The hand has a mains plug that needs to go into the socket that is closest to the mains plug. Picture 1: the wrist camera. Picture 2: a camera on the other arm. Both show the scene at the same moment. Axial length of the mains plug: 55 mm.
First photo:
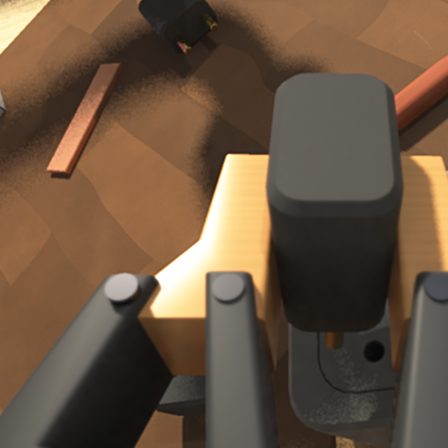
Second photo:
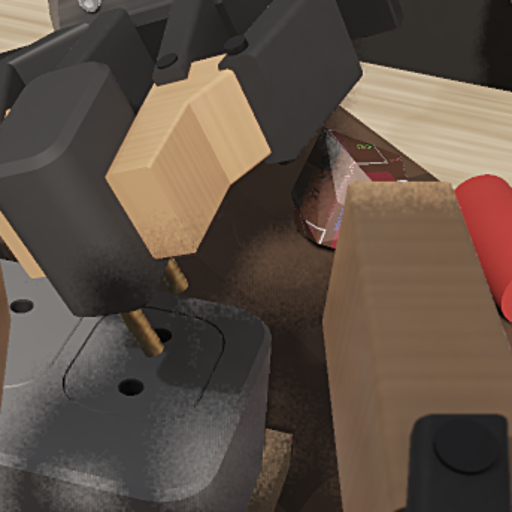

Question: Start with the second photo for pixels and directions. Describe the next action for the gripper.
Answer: Tilt the mains plug's back end 25° right, pivoting on its tip. Shift the mains plug 5 mm left and 1 mm away from the camera. Then guide it straight in.
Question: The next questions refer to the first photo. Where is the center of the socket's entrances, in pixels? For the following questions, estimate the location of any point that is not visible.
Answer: (371, 315)
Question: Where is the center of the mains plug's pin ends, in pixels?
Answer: (334, 306)
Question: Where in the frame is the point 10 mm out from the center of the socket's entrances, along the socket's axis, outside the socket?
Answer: (357, 303)
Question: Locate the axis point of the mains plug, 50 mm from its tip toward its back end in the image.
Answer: (334, 154)
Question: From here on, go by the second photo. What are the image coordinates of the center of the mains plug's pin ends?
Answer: (168, 319)
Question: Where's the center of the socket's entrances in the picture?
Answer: (145, 360)
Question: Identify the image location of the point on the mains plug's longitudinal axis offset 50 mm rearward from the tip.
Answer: (53, 134)
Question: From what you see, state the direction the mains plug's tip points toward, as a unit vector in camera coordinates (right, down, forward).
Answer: [0.41, 0.67, 0.62]
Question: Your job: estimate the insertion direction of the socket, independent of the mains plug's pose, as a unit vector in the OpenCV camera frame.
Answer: [-0.02, 0.77, 0.64]
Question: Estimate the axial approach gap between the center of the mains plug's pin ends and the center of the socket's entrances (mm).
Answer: 12 mm
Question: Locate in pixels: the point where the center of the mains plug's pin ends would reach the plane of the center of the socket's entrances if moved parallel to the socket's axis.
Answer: (168, 363)
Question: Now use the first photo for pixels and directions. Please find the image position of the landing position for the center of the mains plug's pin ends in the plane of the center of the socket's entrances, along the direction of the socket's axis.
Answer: (353, 320)
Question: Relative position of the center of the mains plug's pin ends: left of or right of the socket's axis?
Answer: left
